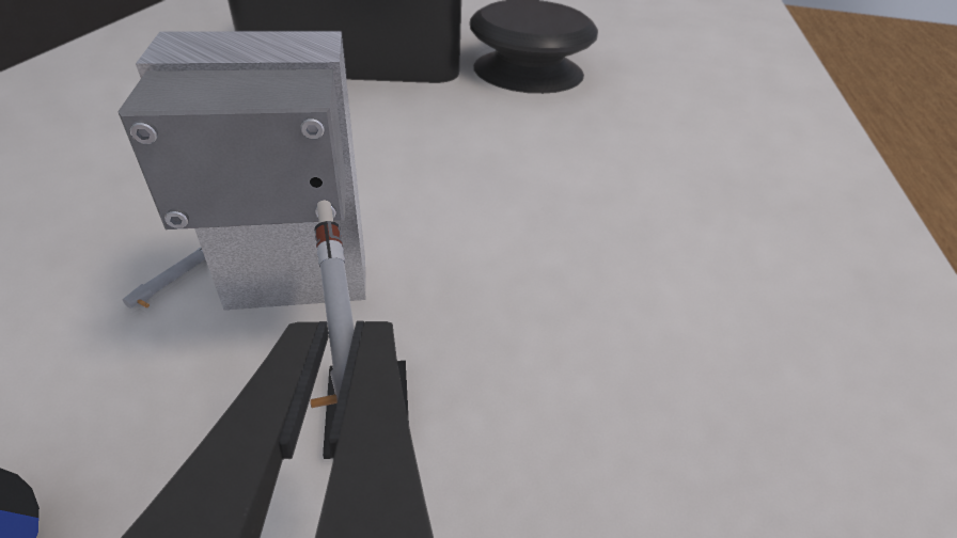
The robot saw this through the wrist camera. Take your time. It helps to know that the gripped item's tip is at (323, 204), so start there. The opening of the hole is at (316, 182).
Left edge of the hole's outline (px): (309, 181)
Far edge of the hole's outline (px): (315, 187)
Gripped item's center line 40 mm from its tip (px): (342, 334)
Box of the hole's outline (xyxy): [309, 177, 322, 187]
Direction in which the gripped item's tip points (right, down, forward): [-0.25, -0.81, 0.53]
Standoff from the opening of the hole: 27.9 mm
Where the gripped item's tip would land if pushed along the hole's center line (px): (327, 152)
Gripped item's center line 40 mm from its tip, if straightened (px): (315, 311)
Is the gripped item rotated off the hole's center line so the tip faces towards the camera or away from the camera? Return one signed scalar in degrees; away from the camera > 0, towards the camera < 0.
-13
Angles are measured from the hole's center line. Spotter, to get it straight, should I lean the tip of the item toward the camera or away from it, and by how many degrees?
Away from the camera, 13°
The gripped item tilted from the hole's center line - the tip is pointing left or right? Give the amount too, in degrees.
Left, 9°
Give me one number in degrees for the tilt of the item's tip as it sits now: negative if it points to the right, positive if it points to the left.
+9°
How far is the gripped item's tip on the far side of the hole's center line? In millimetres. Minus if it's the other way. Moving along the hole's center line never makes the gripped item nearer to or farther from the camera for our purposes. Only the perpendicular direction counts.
-11.4
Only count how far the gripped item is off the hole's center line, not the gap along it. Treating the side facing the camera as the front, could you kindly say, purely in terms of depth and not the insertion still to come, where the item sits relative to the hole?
In front of it
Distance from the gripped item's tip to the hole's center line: 11.8 mm
